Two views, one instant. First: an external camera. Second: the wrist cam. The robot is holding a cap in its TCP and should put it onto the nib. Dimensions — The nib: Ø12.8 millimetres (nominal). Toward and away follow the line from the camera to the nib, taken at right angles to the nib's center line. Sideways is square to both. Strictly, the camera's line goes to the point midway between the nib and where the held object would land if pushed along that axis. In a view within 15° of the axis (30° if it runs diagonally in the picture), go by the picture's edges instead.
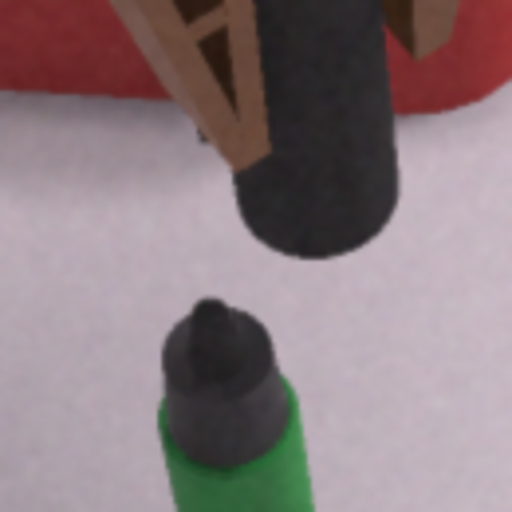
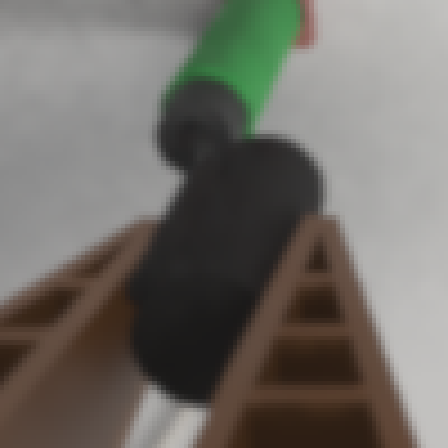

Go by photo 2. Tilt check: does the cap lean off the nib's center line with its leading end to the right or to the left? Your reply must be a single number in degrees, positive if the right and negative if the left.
0.4

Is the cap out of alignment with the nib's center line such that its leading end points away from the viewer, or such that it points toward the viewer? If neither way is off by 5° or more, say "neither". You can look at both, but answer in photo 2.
neither

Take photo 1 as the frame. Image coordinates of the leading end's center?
[318, 191]

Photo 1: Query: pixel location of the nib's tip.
[209, 313]

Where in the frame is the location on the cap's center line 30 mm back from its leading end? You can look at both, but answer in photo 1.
[293, 12]

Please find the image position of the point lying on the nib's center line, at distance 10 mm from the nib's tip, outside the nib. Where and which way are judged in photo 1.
[200, 260]

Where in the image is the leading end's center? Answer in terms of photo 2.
[267, 189]

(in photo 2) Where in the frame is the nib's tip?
[183, 157]

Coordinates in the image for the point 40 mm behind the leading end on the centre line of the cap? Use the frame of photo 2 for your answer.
[219, 309]

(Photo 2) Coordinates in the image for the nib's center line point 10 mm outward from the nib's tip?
[170, 180]

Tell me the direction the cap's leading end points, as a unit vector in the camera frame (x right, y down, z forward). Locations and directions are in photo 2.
[0.00, -0.36, 0.93]

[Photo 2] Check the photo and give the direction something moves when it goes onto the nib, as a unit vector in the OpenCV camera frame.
[-0.01, -0.36, 0.93]

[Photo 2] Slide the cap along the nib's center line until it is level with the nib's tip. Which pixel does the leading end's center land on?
[277, 162]

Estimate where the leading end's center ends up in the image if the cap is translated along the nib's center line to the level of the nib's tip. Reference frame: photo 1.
[325, 253]

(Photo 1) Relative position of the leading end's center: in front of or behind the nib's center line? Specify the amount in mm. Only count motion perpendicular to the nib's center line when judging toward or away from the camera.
Behind, 4.9 mm

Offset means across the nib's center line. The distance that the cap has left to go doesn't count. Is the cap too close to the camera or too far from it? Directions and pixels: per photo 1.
Too far

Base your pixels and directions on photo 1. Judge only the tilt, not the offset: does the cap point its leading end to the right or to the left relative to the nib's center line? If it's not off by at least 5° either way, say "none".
none
